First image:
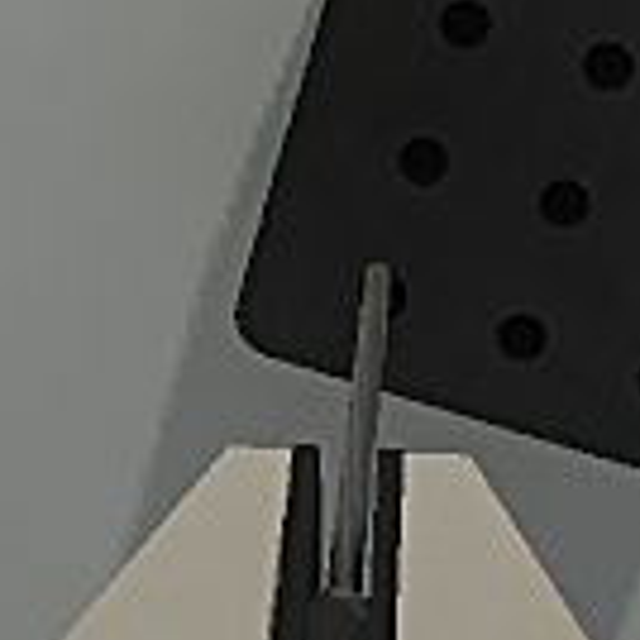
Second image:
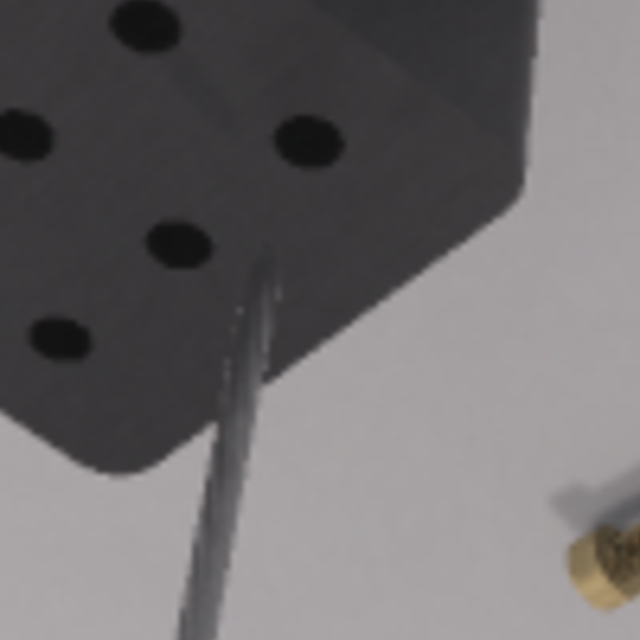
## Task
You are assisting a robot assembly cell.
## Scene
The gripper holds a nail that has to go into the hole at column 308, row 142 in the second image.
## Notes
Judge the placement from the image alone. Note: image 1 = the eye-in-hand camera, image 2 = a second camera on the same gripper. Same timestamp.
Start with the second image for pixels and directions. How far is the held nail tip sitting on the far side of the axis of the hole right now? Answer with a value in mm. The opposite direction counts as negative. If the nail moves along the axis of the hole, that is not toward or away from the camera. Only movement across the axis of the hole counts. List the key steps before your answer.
The second image: leading end at (268, 245), hole at (308, 142)
The first image: leading end at (379, 263), hole at (382, 295)
Let g be the gap along the axis, d the offset away from the second image's camera, and s the offset to the right in the second image
s ≈ -1.6 mm
In the second image it looks 8.3 mm out along the axis: 0.68 g + 0.74 d = 8.3
In the first image it looks -3.3 mm out along the axis: 0.36 g - 0.87 d + 0.35 s = -3.3
Solving: g = 6.1 mm, d = 5.7 mm
Final answer: 5.7
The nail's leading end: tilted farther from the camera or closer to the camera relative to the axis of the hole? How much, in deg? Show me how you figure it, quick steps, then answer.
Leading end at (268, 245)
30 mm back along its center line: (211, 551)
If it were straight, that would be at (212, 550)
The difference has a component of 1.7 px farther from the camera
At about 9.37 px/mm, that's 1.7 / 9.37 = 0.2 mm
Its tail end leans asin(0.2 / 30) = 0° that way
Final answer: 0°
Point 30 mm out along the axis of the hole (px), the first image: (370, 410)
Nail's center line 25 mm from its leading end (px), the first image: (369, 354)
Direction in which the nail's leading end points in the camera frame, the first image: [0.08, -0.13, 0.99]
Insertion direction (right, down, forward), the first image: [0.08, -0.14, 0.99]
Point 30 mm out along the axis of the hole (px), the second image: (257, 434)
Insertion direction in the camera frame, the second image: [0.18, -0.63, 0.76]
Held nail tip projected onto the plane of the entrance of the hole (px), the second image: (278, 191)
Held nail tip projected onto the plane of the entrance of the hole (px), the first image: (381, 243)
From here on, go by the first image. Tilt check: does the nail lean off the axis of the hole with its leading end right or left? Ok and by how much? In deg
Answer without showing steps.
0°
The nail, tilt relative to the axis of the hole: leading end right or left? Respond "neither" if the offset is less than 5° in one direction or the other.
neither
